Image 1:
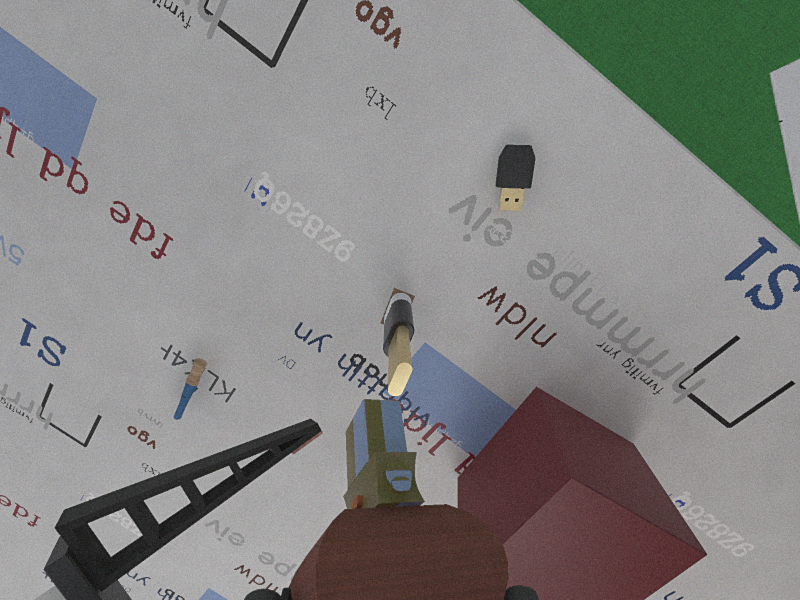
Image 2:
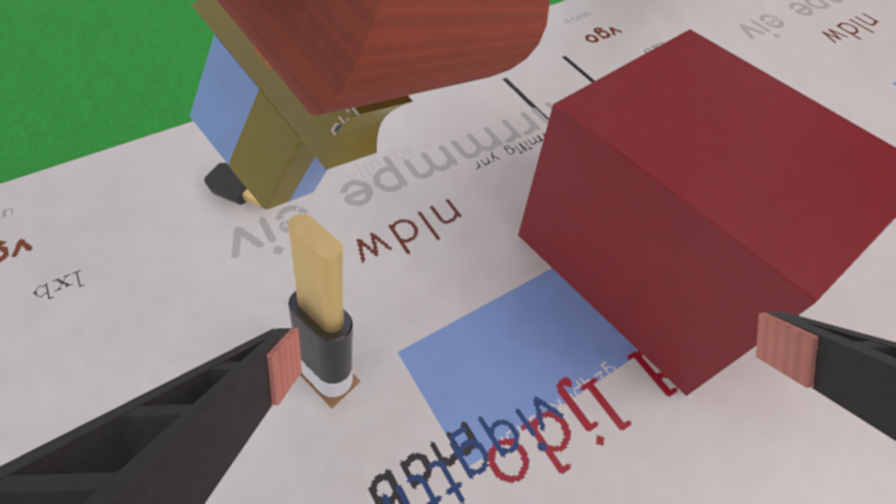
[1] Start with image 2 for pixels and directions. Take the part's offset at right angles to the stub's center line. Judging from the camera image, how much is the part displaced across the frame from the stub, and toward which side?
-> 11.4 mm toward the left

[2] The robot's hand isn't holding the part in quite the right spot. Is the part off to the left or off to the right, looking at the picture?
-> It's off to the left.

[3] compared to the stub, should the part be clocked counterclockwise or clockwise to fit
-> clockwise

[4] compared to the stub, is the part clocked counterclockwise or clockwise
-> counterclockwise

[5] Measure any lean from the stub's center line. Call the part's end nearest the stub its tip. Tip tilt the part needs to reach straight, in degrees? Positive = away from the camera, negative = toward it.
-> -9°

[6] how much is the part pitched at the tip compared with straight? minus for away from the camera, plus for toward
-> -9°

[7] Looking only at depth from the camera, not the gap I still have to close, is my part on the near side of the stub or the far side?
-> It's on the near side.

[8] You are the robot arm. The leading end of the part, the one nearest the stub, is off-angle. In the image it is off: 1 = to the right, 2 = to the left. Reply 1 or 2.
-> 2
